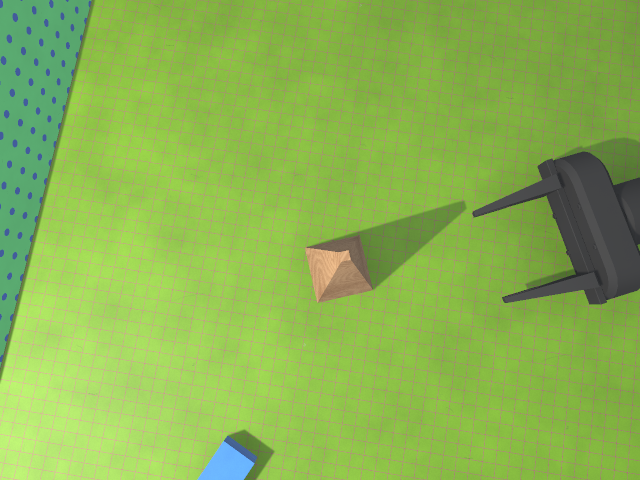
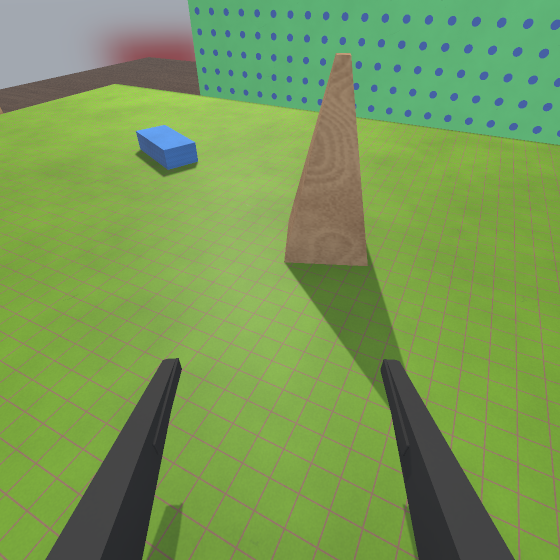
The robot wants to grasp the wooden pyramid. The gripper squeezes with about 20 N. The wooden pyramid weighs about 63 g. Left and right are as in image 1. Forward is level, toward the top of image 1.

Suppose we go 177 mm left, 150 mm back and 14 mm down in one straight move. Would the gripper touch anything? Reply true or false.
true
